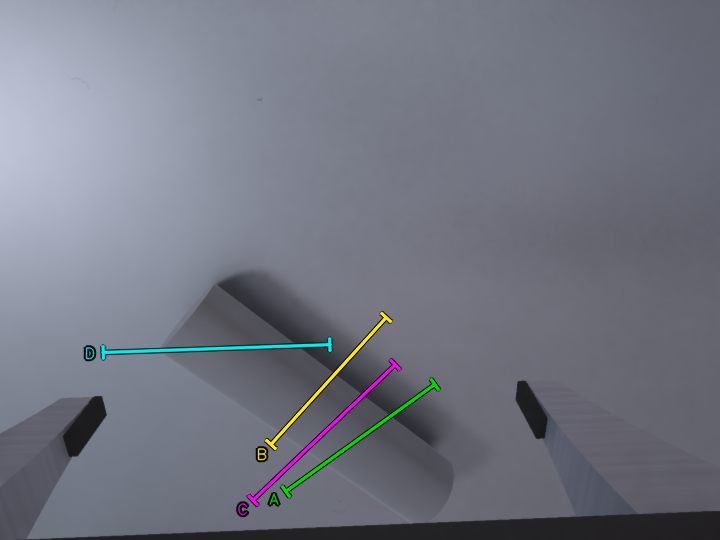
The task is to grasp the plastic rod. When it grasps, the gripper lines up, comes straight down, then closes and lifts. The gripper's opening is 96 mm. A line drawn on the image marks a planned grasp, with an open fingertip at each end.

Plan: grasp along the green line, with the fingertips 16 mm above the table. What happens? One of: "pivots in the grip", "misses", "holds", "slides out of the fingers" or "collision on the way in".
holds
